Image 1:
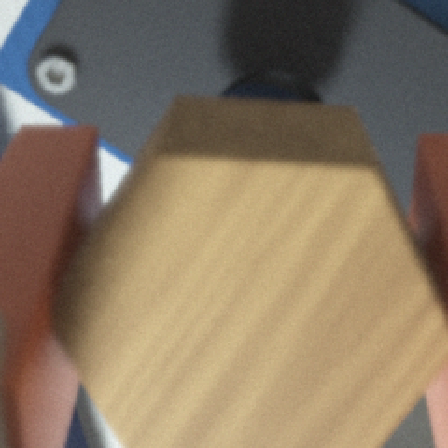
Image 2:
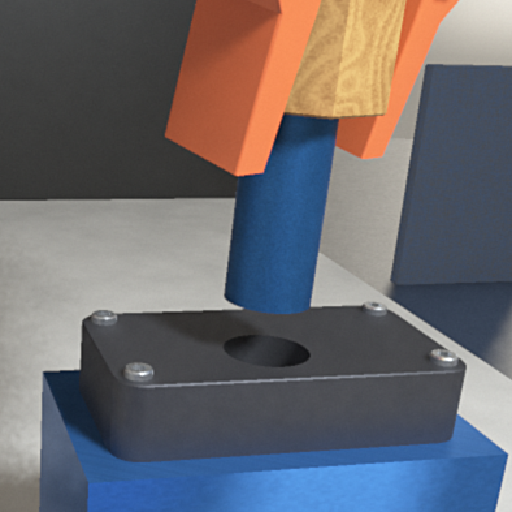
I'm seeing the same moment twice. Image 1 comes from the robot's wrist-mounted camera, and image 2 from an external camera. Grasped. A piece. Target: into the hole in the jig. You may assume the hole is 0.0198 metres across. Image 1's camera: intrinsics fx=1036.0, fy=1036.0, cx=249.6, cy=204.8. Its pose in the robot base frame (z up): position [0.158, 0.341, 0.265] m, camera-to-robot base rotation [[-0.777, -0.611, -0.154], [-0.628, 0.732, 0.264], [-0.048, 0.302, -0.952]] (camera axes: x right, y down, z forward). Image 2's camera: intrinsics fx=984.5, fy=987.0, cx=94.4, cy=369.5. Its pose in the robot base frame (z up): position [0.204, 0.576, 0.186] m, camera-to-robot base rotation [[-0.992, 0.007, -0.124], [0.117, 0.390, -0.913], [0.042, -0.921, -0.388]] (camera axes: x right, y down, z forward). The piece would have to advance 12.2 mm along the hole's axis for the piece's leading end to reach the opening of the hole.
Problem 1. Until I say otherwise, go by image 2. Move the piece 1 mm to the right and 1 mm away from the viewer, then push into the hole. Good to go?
Yes. It's already straight, so go ahead.
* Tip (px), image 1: (257, 147)
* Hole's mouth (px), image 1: (269, 132)
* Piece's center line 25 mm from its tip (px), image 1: (256, 198)
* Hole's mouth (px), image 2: (266, 350)
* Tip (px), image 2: (266, 300)
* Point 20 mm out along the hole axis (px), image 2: (276, 265)
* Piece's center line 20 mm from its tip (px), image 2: (279, 210)
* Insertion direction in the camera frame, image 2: [-0.04, 0.92, 0.39]
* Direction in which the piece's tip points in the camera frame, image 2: [-0.07, 0.93, 0.37]
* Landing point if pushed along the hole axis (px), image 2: (260, 351)
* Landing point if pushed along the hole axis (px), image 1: (261, 128)
